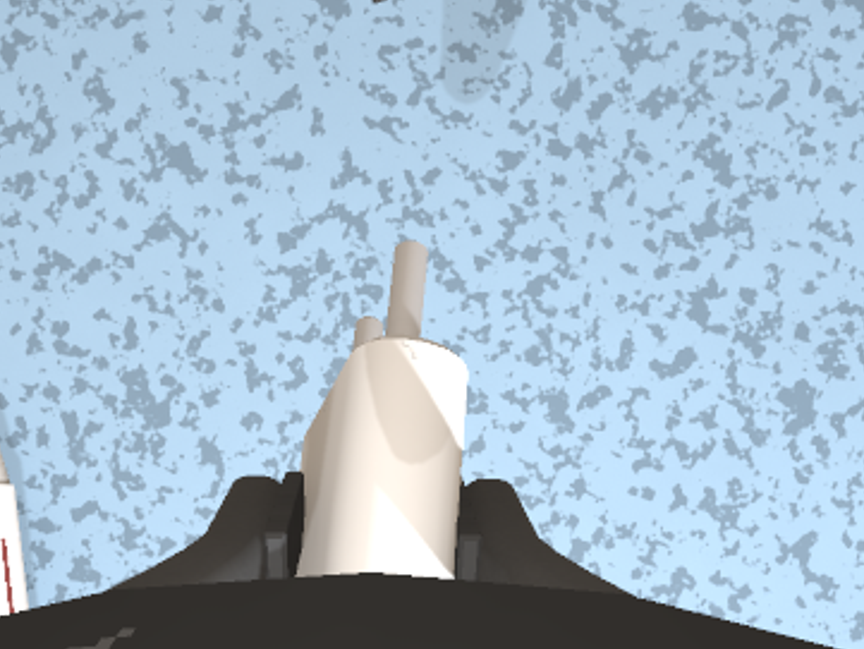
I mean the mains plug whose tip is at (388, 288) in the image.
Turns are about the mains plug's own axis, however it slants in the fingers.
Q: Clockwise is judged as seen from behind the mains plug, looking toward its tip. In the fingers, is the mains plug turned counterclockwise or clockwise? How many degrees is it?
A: Clockwise, 17°
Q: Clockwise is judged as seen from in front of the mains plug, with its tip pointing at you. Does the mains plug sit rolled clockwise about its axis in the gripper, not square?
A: No
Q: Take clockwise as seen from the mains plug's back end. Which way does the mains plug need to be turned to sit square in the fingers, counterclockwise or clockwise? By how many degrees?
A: Counterclockwise, 17°
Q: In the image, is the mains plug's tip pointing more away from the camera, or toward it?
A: Away
